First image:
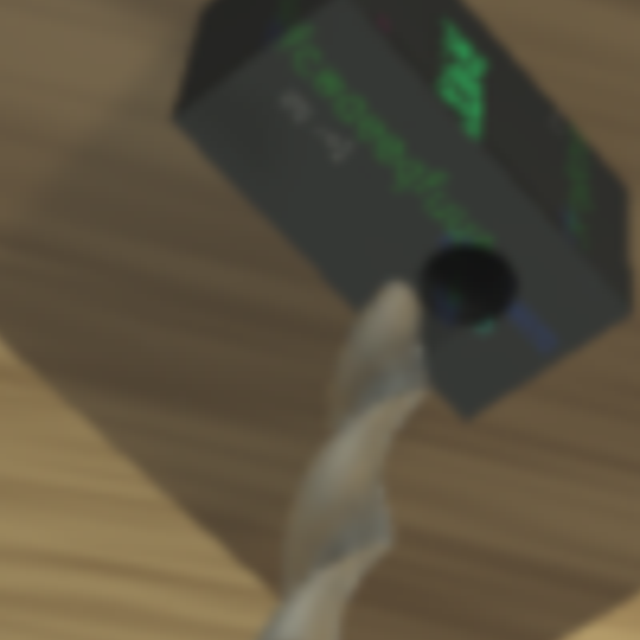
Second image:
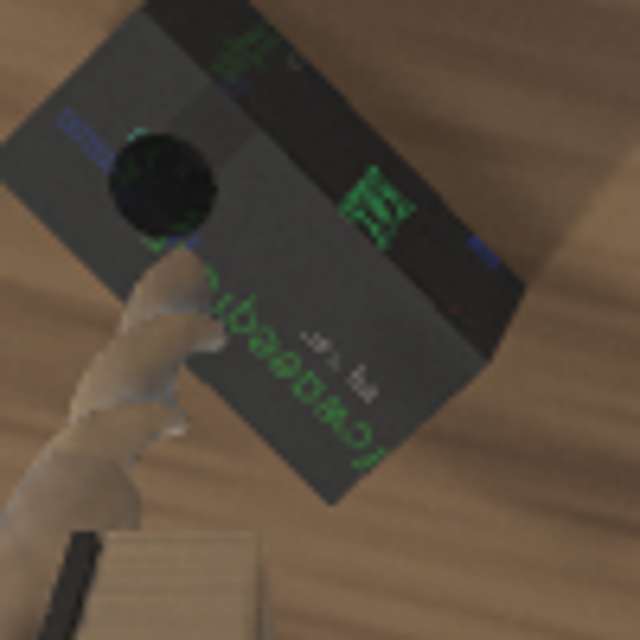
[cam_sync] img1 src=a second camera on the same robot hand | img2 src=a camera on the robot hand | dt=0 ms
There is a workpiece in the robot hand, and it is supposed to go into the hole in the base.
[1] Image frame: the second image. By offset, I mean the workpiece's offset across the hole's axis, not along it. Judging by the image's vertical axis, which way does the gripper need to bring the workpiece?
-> Up

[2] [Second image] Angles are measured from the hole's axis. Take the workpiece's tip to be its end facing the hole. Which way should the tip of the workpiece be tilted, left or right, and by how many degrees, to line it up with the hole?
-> Right, 6.0 degrees

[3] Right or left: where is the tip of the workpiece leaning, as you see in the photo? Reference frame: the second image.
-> left

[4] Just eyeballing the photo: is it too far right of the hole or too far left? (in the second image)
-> It's too far right.

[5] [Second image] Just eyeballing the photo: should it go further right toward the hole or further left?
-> It should go further left.

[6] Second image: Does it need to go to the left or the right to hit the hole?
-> left
